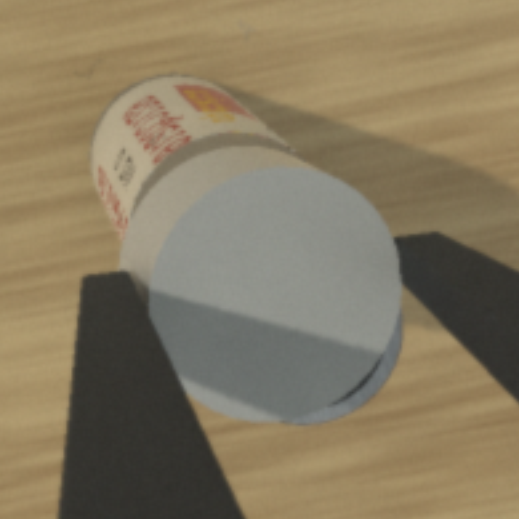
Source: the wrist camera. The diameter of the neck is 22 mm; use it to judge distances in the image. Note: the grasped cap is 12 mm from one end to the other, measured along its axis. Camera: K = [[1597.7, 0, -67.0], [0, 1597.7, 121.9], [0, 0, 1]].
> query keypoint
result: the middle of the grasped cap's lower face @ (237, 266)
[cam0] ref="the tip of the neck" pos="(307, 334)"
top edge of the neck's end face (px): (311, 244)
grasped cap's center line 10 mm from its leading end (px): (268, 290)
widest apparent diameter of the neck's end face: 188 px
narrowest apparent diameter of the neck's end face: 176 px
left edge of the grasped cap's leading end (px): (117, 270)
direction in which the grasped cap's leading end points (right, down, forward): [-0.14, -0.16, 0.98]
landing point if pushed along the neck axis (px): (228, 253)
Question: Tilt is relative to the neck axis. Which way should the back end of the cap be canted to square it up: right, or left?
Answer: It should be canted left.
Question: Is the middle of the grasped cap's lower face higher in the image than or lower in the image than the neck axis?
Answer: higher
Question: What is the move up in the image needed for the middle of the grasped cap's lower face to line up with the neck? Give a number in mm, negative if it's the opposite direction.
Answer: -9
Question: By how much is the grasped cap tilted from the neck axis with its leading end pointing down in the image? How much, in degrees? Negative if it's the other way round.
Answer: 0.6
